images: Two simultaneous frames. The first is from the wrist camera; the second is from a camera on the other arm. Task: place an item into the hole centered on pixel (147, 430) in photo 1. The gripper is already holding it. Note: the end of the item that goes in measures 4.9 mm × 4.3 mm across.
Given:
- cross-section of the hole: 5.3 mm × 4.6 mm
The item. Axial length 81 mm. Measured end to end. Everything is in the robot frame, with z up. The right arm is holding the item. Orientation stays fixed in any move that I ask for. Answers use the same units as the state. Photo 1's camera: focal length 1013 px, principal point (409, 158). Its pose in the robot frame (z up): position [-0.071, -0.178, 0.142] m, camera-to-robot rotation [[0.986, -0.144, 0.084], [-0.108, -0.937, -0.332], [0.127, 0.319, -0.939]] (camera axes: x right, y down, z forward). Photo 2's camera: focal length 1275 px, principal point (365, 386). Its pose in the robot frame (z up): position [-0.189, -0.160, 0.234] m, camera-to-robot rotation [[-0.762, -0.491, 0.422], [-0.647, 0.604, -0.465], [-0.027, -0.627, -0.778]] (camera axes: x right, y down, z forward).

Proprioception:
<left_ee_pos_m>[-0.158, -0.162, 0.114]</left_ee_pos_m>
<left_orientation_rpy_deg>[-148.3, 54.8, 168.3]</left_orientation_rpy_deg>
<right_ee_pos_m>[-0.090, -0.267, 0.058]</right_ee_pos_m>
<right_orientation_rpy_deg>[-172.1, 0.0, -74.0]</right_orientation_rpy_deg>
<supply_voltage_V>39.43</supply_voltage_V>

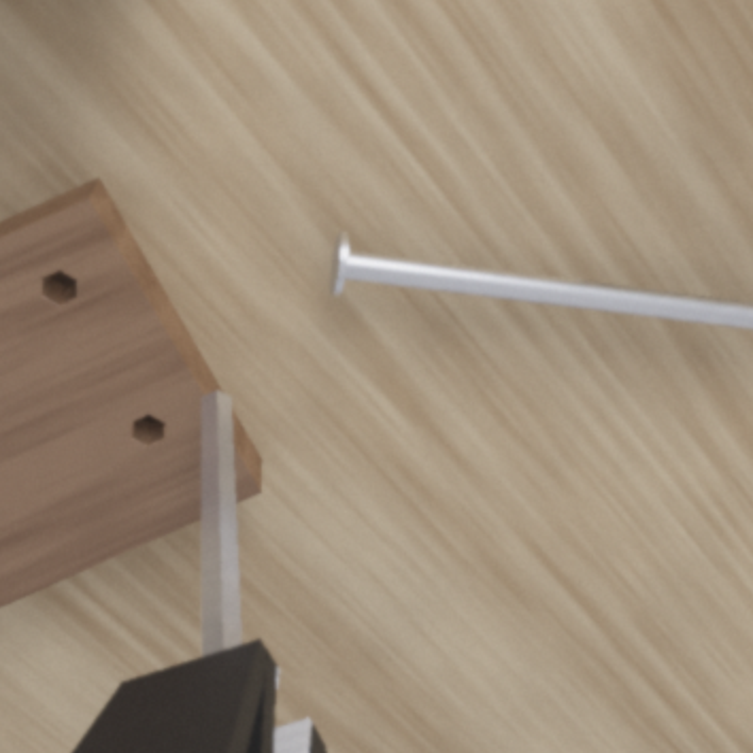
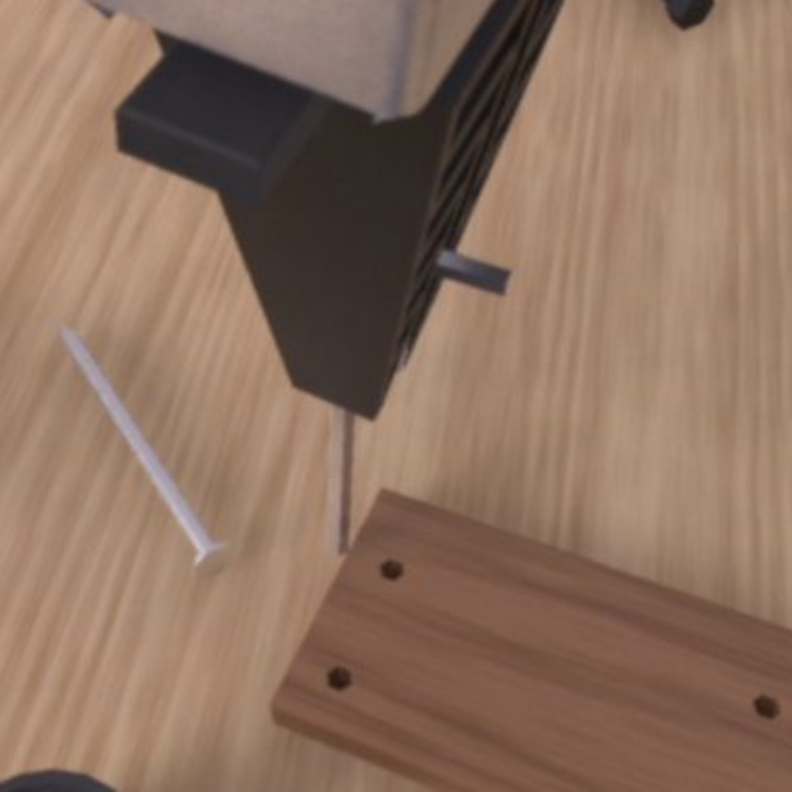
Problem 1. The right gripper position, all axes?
[-0.090, -0.267, 0.058]
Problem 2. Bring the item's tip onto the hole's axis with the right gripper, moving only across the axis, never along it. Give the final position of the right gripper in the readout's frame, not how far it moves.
[-0.101, -0.271, 0.058]
